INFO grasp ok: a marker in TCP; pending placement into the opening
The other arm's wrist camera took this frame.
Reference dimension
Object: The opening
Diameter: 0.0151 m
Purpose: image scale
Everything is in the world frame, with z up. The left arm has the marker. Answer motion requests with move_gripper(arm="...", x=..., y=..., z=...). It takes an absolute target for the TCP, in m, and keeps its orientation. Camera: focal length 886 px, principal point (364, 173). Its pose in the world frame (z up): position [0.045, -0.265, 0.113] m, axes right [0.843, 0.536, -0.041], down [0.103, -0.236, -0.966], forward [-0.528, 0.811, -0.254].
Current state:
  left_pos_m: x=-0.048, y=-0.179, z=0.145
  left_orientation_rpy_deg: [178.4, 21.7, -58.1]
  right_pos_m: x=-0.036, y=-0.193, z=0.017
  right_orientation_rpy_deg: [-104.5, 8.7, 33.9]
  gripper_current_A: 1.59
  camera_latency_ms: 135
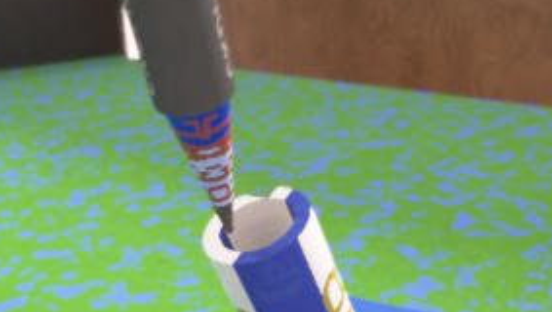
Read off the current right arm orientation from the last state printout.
[-104.5, 8.7, 33.9]
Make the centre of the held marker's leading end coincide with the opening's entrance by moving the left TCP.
move_gripper(arm="left", x=-0.045, y=-0.175, z=0.146)
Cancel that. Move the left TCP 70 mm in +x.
move_gripper(arm="left", x=0.022, y=-0.179, z=0.145)
